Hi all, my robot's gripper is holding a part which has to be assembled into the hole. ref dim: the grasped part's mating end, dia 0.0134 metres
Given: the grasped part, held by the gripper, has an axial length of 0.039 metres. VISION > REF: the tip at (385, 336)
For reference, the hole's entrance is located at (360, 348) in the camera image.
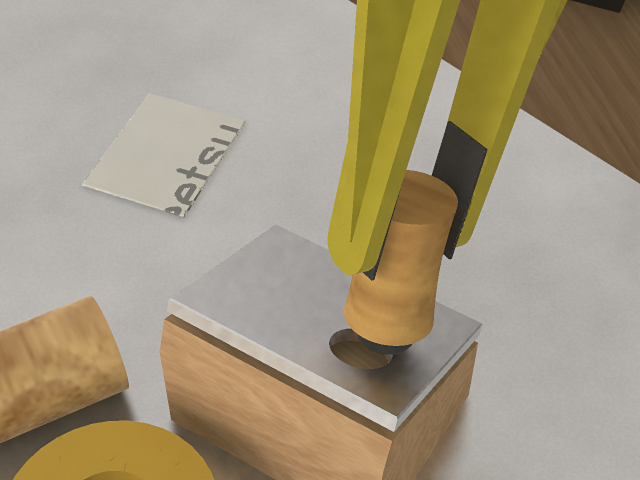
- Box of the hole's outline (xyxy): [329, 328, 392, 368]
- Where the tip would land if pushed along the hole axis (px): (383, 342)
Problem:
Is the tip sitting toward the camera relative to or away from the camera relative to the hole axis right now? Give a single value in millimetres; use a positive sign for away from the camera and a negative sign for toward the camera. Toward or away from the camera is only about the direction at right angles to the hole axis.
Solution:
4
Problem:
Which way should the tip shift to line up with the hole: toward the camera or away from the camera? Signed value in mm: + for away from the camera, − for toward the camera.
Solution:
-4
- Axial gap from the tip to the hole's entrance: 2 mm
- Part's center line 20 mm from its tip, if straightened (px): (404, 264)
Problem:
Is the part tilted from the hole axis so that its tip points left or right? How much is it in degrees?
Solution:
4° right
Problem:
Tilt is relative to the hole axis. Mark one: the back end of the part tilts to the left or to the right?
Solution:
left
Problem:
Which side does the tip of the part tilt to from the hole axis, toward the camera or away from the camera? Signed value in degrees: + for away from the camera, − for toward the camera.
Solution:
5
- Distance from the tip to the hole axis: 6 mm
